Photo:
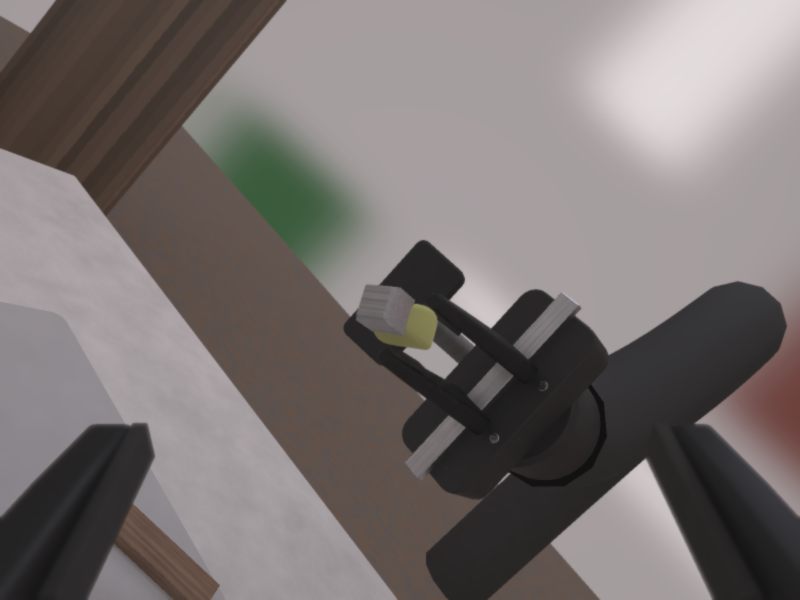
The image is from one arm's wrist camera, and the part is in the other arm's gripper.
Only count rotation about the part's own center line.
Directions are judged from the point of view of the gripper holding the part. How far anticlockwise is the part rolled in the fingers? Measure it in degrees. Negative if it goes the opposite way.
-31.8
